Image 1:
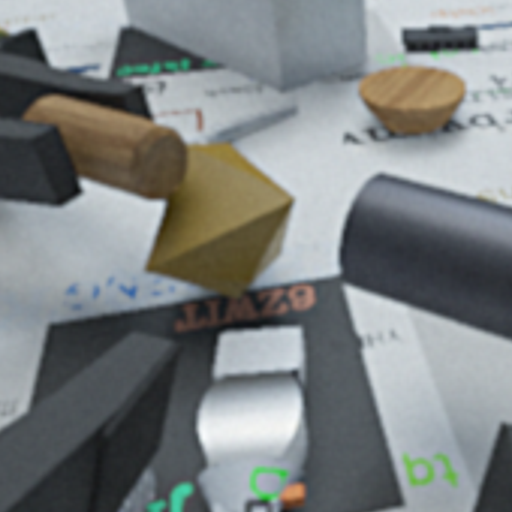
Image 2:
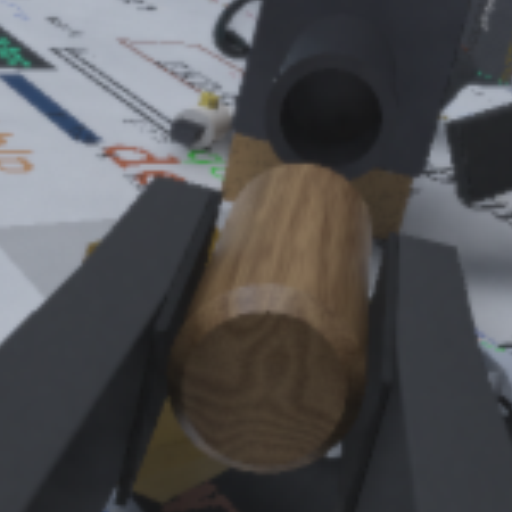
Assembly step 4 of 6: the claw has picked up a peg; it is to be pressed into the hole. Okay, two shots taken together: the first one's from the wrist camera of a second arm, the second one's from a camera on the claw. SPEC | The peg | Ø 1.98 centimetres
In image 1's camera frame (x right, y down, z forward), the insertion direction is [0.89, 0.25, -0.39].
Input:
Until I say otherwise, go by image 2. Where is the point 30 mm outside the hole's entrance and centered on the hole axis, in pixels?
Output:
(321, 165)

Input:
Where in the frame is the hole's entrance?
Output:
(331, 118)

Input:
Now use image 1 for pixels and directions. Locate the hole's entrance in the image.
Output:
(370, 230)

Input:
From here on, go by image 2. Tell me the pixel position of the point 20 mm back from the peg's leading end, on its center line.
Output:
(286, 289)

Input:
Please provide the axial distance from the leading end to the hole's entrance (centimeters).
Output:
6.03

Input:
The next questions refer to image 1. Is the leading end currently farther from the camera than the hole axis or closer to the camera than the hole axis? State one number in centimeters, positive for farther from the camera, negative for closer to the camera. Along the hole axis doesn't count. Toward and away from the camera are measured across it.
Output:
0.06

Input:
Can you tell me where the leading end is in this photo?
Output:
(165, 165)

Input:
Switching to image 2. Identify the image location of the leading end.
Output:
(300, 228)

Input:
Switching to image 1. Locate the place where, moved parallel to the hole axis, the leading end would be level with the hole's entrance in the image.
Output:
(373, 227)

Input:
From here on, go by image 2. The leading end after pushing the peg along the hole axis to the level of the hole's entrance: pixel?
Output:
(326, 115)

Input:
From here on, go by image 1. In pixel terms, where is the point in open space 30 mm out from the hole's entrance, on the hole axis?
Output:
(260, 197)
